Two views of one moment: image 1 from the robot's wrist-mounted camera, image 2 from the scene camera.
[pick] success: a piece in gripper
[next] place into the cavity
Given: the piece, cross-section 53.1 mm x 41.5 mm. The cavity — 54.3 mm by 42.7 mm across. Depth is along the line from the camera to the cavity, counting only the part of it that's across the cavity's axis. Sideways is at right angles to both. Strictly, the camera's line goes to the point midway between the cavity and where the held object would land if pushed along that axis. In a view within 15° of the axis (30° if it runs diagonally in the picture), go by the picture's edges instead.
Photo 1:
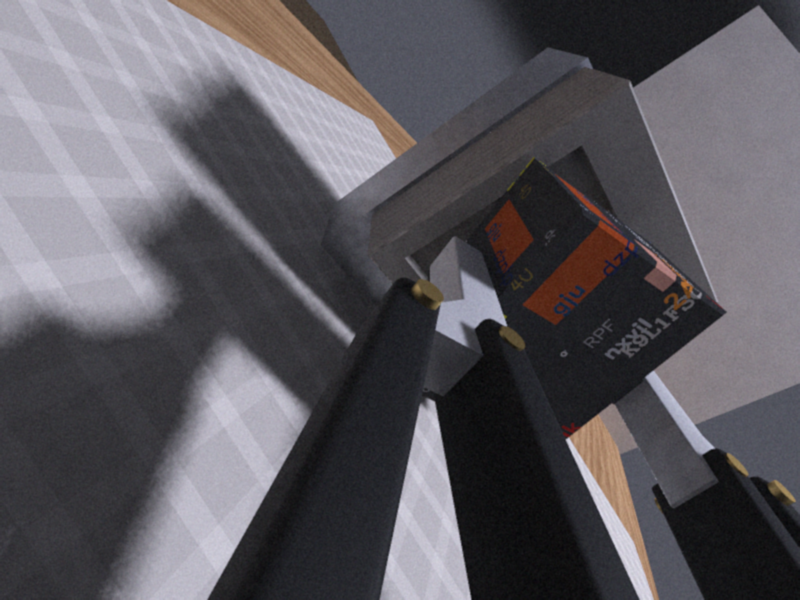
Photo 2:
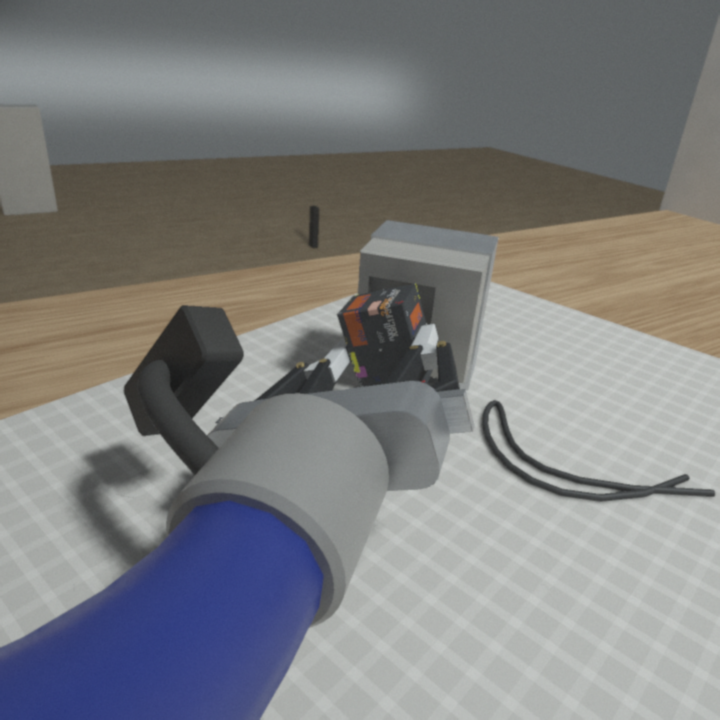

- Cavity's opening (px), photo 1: [523, 262]
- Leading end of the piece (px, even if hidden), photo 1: [523, 277]
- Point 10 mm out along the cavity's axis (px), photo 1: [532, 279]
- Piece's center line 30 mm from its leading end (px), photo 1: [556, 345]
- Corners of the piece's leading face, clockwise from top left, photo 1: [533, 160], [644, 242], [516, 365], [413, 309]
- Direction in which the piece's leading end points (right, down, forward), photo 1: [-0.01, -0.54, 0.84]
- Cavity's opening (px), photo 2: [397, 321]
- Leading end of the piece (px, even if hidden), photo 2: [395, 328]
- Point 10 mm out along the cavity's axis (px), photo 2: [393, 327]
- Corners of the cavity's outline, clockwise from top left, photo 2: [369, 276], [435, 287], [425, 364], [363, 352]
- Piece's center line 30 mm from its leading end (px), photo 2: [382, 348]
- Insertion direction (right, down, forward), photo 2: [0.29, -0.44, 0.85]
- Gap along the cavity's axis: 6.7 mm
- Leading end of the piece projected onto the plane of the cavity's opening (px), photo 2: [397, 324]
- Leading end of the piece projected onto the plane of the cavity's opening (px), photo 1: [518, 266]

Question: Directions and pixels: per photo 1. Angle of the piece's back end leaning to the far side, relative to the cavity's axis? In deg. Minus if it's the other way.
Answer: 0

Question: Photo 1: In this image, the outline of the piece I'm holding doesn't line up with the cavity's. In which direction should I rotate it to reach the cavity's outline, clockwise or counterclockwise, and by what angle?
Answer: Clockwise, 21°.

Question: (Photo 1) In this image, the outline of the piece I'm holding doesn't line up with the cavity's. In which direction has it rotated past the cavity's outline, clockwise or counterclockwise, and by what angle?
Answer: Counterclockwise, 21°.

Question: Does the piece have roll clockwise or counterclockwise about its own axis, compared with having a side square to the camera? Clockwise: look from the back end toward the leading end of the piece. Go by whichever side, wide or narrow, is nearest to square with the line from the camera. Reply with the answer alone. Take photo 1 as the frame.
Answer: Counterclockwise

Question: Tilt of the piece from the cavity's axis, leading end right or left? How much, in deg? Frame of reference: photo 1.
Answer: 0 degrees

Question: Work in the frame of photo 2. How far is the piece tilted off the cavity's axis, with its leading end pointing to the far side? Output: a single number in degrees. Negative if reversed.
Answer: 0
